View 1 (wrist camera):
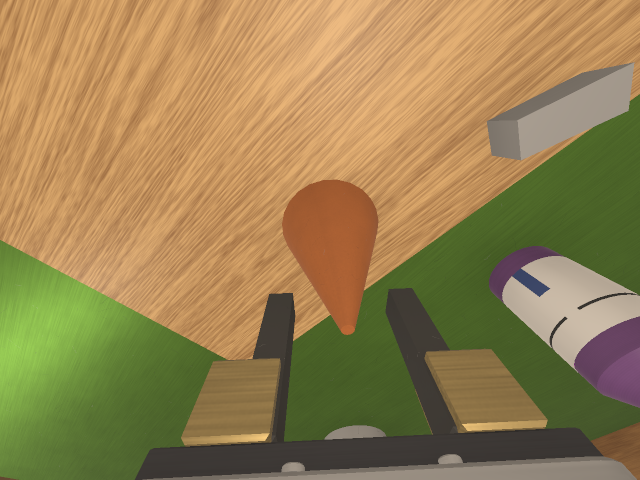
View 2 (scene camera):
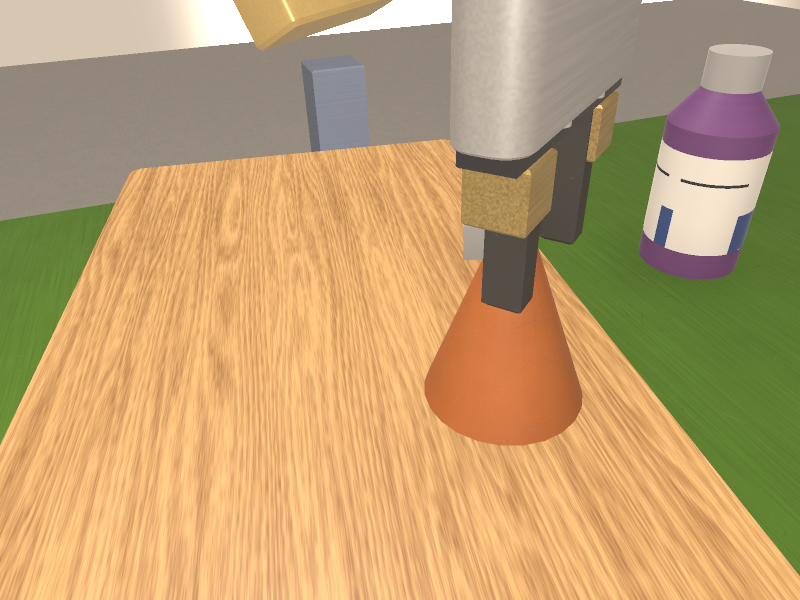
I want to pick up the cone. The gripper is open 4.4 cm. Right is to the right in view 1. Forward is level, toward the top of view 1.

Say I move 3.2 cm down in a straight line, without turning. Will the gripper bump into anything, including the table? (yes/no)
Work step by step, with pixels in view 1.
Path of the gripper's tip: (340, 300) to (334, 262)
Height above the table: 6.4 cm to 3.1 cm
After 3.1 cm, the body of the gripper hits the cone at (343, 333).
Answer: yes
